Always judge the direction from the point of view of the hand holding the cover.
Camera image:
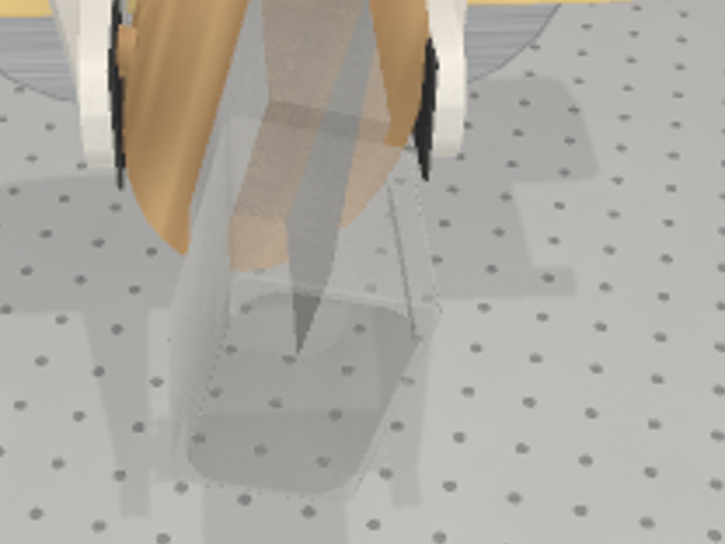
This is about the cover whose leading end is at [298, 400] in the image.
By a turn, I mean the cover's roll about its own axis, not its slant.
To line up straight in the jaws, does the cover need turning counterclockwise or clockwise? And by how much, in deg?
clockwise, 15°

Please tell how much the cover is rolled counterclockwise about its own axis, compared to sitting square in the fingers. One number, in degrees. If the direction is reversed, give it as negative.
15
